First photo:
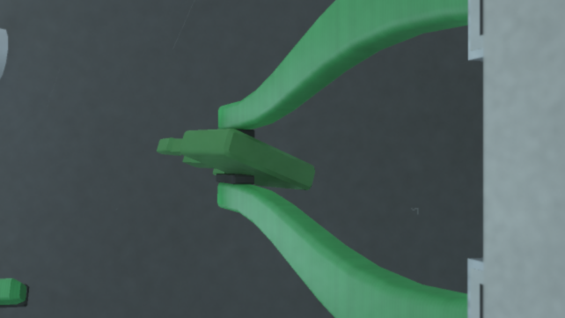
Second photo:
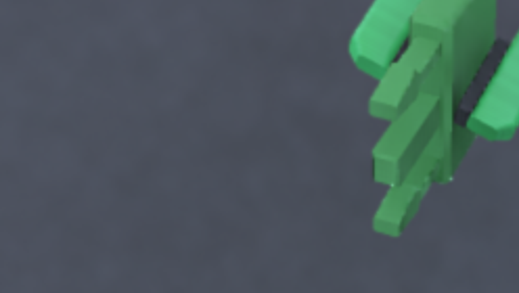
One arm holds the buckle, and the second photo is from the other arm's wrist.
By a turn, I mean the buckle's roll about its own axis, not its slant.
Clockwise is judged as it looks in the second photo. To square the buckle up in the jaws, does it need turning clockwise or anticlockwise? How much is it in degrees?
18° clockwise
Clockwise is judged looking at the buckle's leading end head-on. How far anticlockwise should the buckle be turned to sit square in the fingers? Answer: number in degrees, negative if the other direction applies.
-18
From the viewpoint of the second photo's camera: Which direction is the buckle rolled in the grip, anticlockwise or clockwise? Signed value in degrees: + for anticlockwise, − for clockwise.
18
